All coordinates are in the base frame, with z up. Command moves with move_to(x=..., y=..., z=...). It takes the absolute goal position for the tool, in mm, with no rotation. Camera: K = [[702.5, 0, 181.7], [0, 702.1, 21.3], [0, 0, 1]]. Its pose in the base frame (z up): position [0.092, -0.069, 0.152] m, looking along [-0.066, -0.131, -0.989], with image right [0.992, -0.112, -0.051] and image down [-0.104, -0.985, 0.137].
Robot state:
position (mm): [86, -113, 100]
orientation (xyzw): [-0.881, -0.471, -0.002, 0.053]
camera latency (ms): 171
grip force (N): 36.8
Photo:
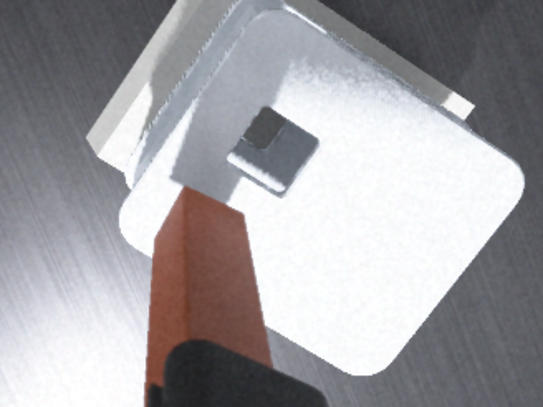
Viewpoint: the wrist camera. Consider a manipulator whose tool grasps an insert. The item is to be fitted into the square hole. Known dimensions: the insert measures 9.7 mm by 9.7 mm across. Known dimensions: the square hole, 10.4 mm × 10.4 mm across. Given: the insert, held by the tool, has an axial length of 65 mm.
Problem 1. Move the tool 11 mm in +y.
move_to(x=86, y=-102, z=100)

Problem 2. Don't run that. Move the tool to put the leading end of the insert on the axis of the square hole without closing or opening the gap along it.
move_to(x=98, y=-106, z=100)
